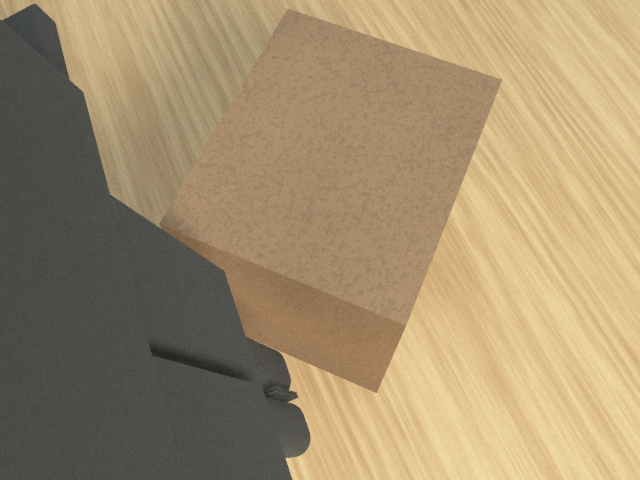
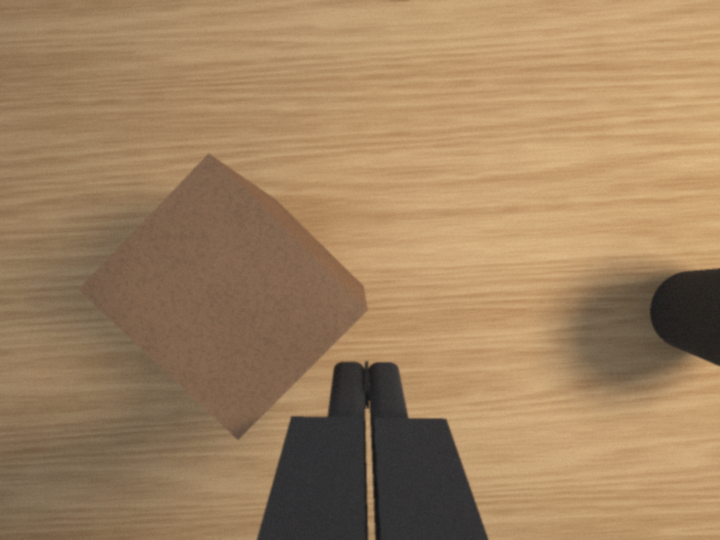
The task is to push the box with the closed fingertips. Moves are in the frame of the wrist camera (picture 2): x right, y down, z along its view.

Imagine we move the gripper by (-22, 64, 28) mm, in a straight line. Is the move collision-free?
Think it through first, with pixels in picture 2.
Path of the gripper's tip: (366, 369) to (324, 473)
Height above the table: 54 mm to 29 mm
Nothing is in the way.
Answer: Yes.

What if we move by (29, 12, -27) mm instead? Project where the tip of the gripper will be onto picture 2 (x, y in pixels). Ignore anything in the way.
(447, 427)

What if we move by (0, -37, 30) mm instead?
(365, 282)
